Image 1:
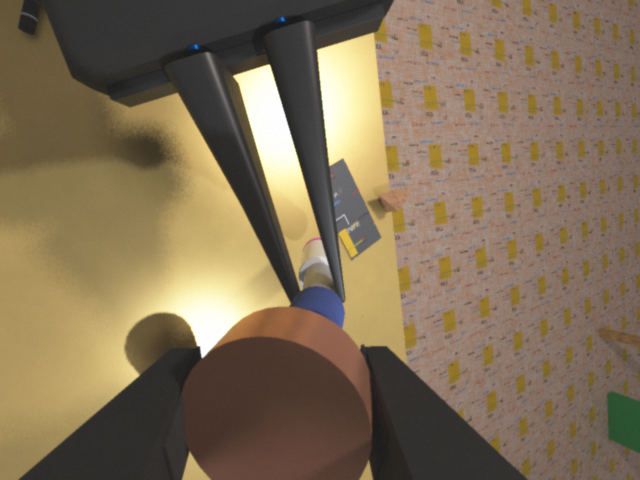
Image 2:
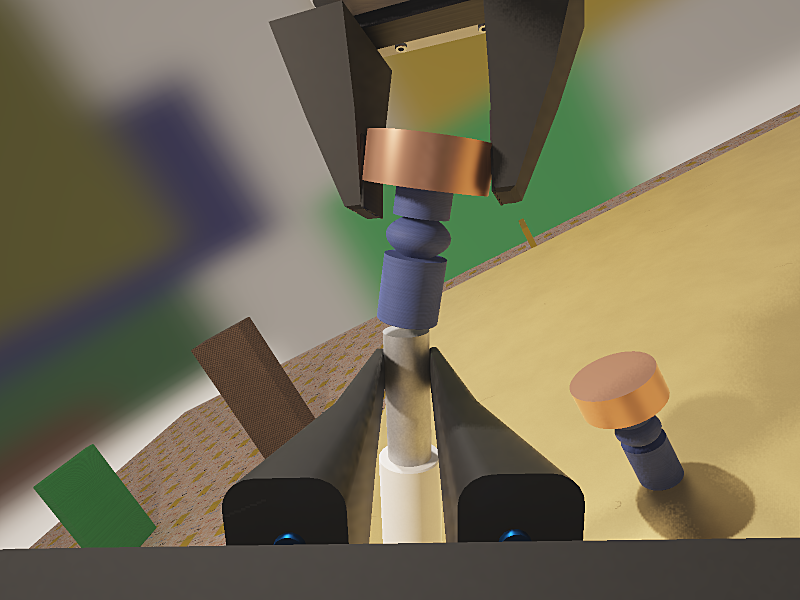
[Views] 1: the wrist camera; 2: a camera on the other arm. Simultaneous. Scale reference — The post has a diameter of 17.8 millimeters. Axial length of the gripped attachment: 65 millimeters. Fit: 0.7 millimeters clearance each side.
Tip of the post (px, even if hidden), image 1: (320, 311)
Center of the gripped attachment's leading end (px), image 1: (317, 311)
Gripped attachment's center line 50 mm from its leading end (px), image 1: (288, 386)
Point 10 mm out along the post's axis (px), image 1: (320, 320)
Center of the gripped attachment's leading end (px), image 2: (407, 319)
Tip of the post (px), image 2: (406, 330)
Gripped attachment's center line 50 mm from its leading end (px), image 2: (425, 183)
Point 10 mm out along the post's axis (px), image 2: (405, 305)
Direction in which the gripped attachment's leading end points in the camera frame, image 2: [-0.13, 0.96, 0.26]
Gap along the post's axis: 4.9 mm
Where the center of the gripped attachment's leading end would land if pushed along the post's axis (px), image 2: (407, 332)
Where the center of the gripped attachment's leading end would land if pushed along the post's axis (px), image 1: (317, 307)
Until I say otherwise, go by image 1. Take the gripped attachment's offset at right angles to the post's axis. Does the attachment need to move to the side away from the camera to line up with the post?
Yes
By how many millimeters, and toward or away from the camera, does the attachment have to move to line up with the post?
1.7 mm away from the camera.
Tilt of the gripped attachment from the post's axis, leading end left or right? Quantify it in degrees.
Right, 9°
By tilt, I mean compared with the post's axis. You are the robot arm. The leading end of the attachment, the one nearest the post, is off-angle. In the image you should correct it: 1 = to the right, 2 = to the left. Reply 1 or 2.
2
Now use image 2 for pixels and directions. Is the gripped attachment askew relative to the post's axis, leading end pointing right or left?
Left
